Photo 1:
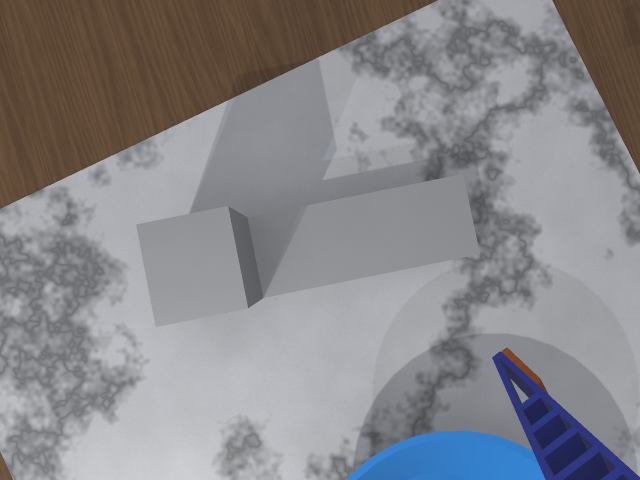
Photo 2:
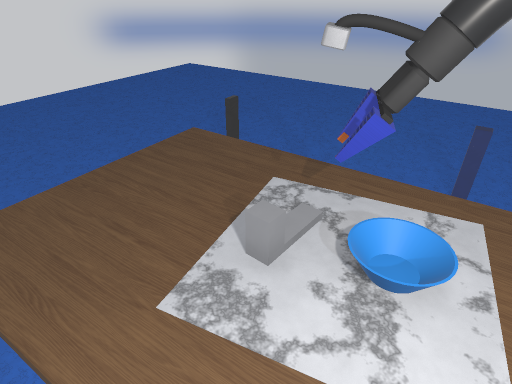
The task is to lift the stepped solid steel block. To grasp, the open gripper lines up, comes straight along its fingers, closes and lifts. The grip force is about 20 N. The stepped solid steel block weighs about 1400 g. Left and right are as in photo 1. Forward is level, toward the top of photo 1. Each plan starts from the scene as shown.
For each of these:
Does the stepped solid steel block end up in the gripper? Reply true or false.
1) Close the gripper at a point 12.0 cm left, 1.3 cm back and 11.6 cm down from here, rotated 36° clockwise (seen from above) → false
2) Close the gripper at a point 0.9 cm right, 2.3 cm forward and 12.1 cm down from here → false
